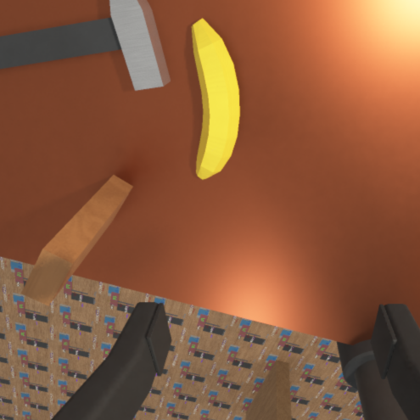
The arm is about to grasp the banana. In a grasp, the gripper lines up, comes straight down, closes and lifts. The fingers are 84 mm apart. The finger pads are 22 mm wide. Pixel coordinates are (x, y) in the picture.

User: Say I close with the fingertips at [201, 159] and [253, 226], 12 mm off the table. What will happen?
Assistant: A finger hits the banana on the way in.
